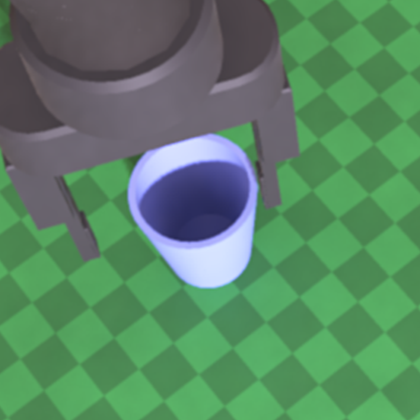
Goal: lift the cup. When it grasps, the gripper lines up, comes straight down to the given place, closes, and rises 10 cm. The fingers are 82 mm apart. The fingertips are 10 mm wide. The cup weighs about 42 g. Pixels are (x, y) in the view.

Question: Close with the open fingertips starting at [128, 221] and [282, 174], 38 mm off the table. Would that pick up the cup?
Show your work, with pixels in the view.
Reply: Way in: clear.
The fingers overlap it by 37 mm from their tips.
Width at the pads: 58 mm
Once gripped, the pads press on it about 20° from head-on.
Weight: about 42 g
Center of mass: [202, 221], 11 mm horizontally from the middle of where it's gripped
The pads can hold that.
Answer: Yes.
